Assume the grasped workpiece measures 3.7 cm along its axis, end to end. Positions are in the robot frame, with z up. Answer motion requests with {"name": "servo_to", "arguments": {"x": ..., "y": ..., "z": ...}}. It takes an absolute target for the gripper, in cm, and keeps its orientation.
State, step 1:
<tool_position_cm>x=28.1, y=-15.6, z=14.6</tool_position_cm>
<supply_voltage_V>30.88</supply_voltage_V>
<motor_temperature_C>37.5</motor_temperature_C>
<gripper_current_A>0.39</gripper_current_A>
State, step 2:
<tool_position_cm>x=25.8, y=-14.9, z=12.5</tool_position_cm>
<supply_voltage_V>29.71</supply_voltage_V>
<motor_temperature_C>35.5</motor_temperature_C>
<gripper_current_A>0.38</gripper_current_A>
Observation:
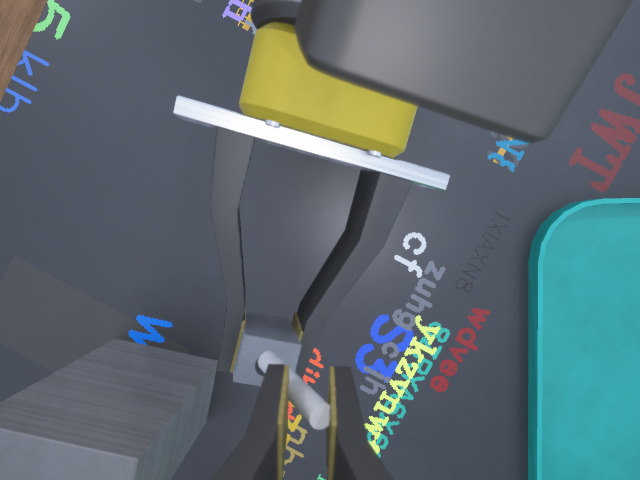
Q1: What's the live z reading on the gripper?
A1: 12.5

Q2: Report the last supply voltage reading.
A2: 29.71 V

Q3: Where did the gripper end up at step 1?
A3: x=28.1, y=-15.6, z=14.6
